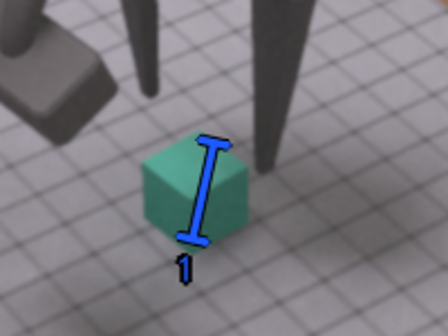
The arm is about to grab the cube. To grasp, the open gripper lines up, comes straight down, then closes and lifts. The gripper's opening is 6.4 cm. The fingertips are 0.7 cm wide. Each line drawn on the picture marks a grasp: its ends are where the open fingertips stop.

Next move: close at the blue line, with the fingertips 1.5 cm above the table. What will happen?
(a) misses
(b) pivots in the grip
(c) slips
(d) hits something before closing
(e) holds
e
